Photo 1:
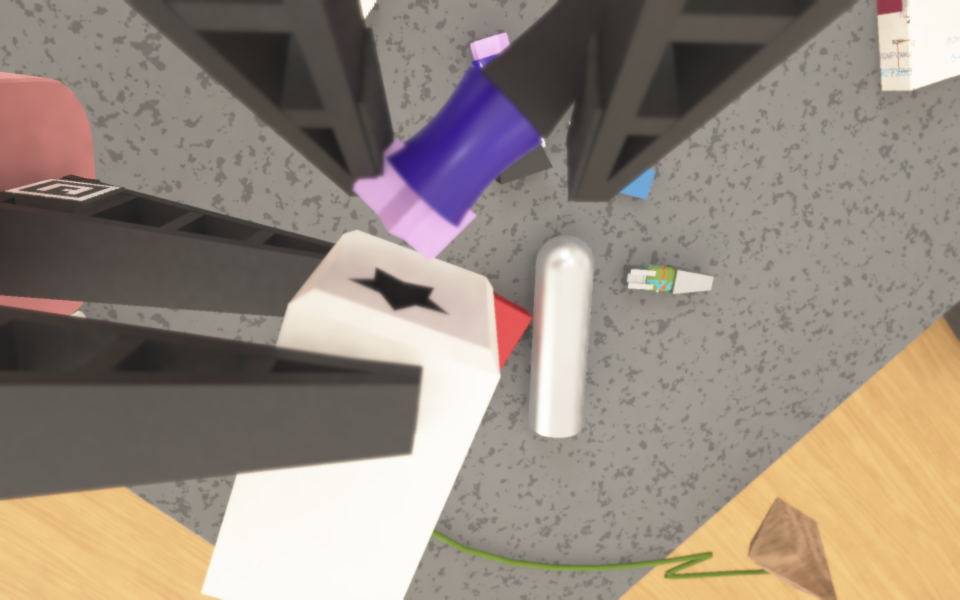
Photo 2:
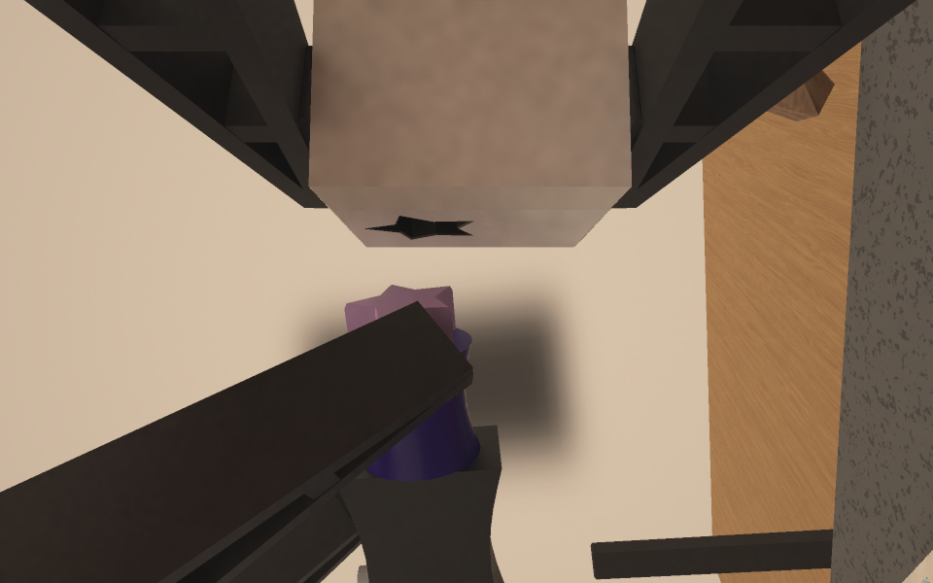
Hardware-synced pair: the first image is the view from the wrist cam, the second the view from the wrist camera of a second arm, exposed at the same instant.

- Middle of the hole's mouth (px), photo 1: [400, 291]
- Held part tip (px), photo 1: [392, 223]
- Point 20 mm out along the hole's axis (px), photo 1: [444, 169]
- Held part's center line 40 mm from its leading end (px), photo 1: [594, 12]
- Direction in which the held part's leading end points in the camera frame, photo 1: [-0.71, 0.69, 0.16]
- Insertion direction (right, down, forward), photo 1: [-0.36, 0.88, 0.32]
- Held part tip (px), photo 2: [403, 299]
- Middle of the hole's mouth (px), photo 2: [424, 228]
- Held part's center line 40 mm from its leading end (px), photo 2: [430, 547]
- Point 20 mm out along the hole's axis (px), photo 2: [423, 371]
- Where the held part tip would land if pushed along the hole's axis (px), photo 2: [404, 222]
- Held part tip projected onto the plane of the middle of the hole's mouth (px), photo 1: [370, 286]

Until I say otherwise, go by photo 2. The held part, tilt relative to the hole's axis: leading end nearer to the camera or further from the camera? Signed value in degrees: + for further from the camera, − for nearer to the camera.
-23.6

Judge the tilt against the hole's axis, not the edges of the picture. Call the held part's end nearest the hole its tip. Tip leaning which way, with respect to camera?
Toward the camera.

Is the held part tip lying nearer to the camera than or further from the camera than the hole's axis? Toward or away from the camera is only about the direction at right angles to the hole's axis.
Nearer

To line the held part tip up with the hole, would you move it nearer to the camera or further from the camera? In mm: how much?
Further, 4 mm

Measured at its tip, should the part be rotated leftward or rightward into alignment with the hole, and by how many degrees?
Rightward, 6.2°

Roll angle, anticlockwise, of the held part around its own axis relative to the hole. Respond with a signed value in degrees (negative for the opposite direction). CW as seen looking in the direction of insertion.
0.0
